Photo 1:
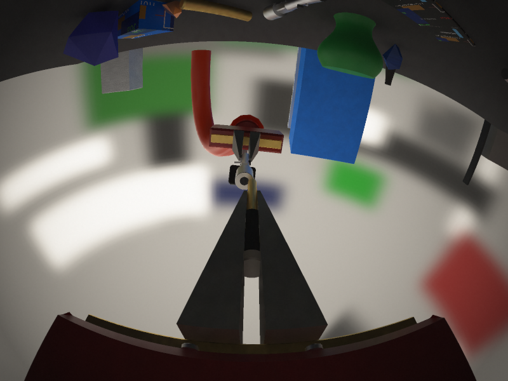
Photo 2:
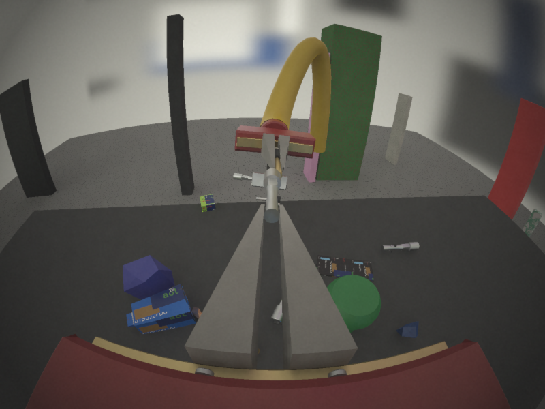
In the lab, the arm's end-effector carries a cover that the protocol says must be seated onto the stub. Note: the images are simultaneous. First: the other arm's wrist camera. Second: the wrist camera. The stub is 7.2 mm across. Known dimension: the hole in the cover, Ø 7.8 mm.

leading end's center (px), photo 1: (244, 181)
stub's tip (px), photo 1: (252, 182)
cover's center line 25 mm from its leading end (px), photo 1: (244, 171)
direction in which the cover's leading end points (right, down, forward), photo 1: [0.03, 0.41, -0.91]
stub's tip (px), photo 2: (278, 175)
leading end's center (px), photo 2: (272, 176)
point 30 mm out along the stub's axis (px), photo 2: (280, 187)
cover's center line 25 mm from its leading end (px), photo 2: (272, 185)
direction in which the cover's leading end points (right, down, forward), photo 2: [0.00, -0.43, 0.90]
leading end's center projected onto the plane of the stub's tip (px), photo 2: (272, 174)
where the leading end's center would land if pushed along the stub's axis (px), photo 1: (244, 183)
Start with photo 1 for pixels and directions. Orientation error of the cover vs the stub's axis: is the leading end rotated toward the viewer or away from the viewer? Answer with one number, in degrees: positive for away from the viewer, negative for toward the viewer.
-2
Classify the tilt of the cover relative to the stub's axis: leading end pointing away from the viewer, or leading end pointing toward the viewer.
toward
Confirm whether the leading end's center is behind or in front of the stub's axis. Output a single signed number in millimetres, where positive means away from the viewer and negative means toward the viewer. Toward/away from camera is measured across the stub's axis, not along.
0.8
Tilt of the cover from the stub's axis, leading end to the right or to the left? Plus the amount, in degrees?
right, 1°
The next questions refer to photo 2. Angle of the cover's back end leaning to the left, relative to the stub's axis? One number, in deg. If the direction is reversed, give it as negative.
1
